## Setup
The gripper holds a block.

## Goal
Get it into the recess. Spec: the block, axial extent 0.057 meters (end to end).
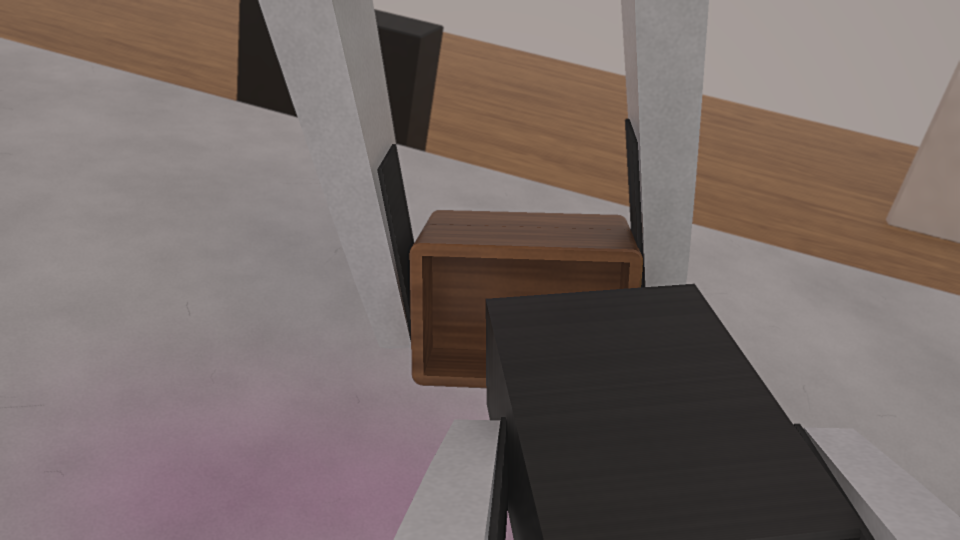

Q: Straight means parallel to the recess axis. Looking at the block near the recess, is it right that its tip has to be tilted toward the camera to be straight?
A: No
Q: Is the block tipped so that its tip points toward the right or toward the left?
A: Its tip points toward the left.
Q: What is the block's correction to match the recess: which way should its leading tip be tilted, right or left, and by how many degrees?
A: Right, 10.3 degrees
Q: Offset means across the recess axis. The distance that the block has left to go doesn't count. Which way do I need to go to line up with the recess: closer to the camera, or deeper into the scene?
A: Closer to the camera.
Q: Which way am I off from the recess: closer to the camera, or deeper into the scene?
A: Deeper into the scene.
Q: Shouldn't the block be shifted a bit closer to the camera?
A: Yes
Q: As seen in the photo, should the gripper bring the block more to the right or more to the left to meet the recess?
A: It should bring it more to the left.
